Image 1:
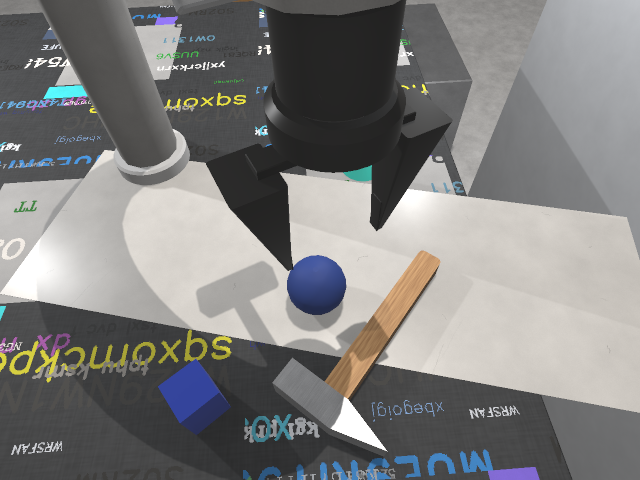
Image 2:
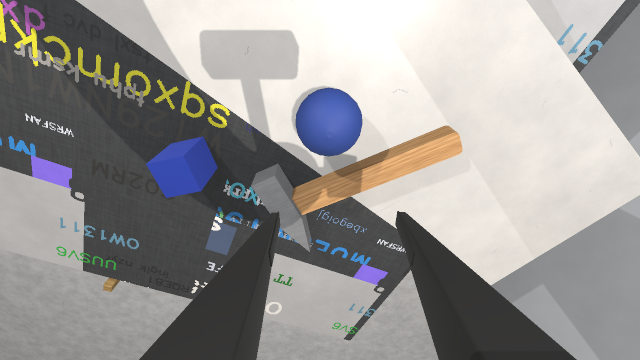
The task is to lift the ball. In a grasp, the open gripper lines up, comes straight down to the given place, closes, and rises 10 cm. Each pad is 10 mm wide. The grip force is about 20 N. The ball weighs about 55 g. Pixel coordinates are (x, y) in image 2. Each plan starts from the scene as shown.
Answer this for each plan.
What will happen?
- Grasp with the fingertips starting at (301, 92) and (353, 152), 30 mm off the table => It's held firmly, and lifts cleanly.
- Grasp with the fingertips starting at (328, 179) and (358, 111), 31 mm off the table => A finger hits the ball on the way in.
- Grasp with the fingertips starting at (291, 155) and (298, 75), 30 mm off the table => It slips out as the fingers close.
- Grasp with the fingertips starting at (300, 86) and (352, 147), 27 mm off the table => It's held firmly, and lifts cleanly.
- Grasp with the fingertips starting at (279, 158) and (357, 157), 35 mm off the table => A finger catches its edge, and pushes it aside.
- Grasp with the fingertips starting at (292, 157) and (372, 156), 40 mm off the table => It slips out as the fingers close.
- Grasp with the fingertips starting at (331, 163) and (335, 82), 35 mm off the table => It's held firmly, and lifts cleanly.
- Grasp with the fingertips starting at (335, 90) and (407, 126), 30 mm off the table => A finger hits the ball on the way in.
